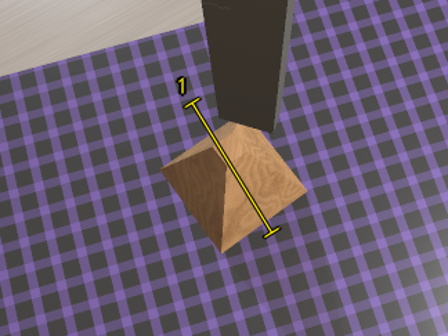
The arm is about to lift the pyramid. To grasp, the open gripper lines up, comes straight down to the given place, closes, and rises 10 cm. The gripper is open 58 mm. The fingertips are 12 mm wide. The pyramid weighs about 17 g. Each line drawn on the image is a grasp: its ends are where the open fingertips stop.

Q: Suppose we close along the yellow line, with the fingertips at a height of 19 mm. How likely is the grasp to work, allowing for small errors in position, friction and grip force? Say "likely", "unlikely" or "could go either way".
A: likely
